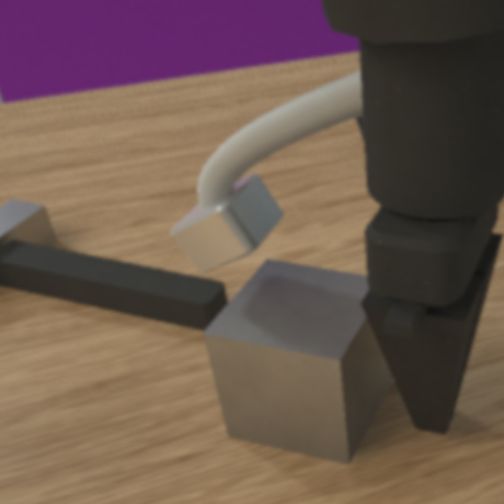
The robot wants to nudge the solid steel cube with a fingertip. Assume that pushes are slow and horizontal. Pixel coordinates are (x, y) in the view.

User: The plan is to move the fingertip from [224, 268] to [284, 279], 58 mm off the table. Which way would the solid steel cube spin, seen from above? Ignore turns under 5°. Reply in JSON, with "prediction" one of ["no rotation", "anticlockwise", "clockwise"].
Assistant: {"prediction": "clockwise"}

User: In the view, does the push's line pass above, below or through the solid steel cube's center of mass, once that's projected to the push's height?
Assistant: Above it

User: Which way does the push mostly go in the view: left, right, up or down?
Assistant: right
